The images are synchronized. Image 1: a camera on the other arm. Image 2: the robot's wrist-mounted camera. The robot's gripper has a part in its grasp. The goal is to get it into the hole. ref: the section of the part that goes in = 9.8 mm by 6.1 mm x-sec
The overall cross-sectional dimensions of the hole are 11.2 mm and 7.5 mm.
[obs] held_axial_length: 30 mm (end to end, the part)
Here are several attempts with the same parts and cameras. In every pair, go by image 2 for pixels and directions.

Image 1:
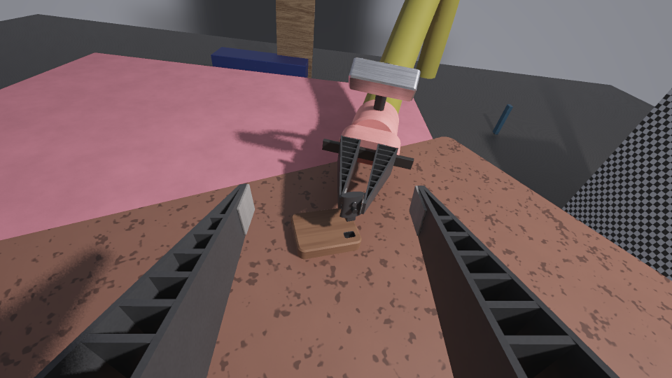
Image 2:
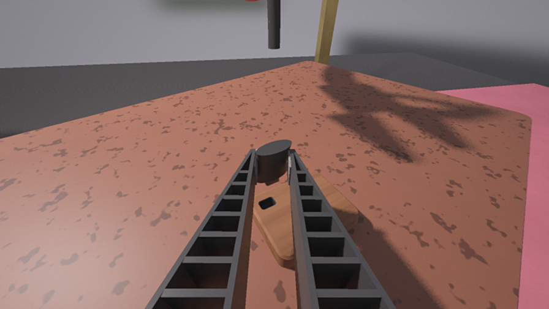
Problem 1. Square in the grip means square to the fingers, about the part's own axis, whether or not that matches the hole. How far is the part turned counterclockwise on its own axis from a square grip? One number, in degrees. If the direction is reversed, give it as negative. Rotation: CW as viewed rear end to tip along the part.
31
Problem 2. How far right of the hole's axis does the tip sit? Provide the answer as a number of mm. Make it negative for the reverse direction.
3
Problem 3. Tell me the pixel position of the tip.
(270, 180)
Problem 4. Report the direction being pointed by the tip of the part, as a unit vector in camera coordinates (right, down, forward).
[-0.08, 0.71, 0.70]
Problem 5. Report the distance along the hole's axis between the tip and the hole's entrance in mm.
23 mm

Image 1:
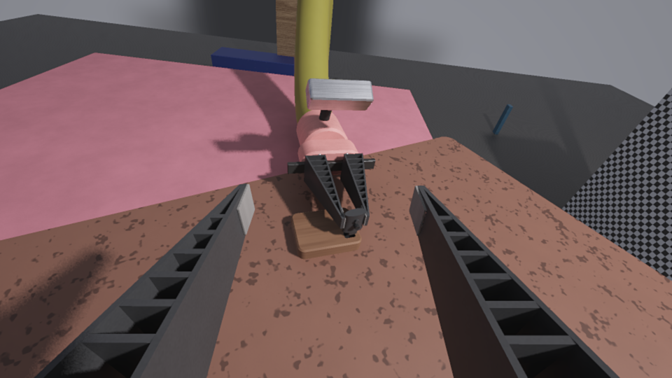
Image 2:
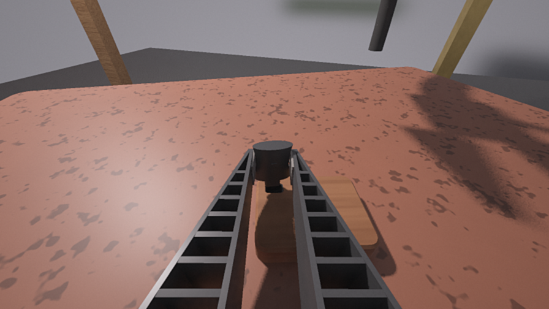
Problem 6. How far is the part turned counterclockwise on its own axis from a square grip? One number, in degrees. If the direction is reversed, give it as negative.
8
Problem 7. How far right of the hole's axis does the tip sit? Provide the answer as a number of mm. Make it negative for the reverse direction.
-1
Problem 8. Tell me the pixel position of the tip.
(272, 183)
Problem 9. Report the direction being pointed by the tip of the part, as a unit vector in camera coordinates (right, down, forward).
[-0.02, 0.79, 0.61]
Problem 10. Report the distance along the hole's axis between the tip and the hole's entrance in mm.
4 mm

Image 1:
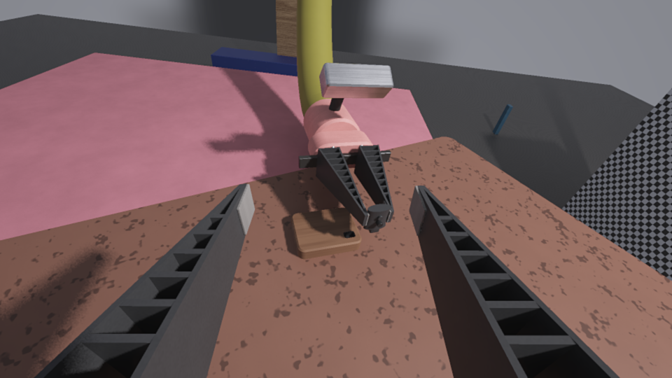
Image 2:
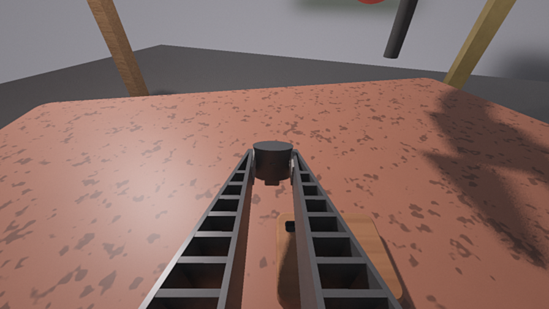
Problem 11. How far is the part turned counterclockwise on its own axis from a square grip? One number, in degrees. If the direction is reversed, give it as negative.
0
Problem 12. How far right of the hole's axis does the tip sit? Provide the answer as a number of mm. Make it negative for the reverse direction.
-17
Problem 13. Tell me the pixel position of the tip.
(272, 182)
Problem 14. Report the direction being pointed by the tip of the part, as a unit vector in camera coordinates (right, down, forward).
[-0.03, 0.77, 0.63]
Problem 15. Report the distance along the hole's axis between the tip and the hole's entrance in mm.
23 mm
